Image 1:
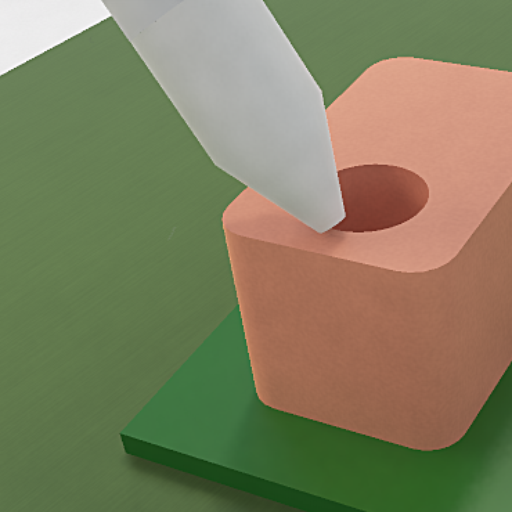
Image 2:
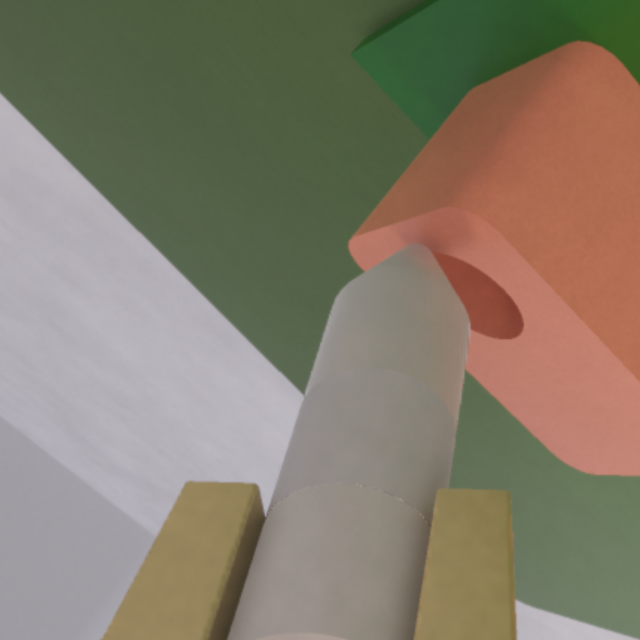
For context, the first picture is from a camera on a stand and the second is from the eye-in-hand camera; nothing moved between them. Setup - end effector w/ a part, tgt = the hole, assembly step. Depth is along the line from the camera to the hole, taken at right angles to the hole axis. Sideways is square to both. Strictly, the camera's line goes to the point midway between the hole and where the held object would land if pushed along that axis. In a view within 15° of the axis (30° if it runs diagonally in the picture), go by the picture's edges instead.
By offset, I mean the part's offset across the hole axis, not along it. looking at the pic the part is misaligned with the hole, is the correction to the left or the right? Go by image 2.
to the right
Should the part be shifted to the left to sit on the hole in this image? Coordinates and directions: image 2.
No
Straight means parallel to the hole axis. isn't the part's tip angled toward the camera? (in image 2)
no
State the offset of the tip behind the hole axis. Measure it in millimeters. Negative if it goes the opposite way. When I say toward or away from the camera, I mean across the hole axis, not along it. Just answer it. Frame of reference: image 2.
-4.1
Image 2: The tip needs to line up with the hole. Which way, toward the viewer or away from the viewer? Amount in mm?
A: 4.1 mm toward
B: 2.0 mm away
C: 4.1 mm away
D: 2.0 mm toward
C
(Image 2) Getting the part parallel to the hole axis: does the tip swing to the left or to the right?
right
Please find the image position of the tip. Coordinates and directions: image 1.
[332, 224]
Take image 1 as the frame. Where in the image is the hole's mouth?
[367, 197]
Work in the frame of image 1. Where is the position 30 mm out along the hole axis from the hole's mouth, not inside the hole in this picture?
[348, 23]
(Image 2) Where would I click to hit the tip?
[416, 256]
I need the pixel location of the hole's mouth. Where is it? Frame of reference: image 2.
[468, 297]
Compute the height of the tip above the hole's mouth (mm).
1.6 mm
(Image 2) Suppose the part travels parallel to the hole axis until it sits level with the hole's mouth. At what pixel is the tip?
[422, 249]
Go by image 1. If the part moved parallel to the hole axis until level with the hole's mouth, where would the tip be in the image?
[333, 232]
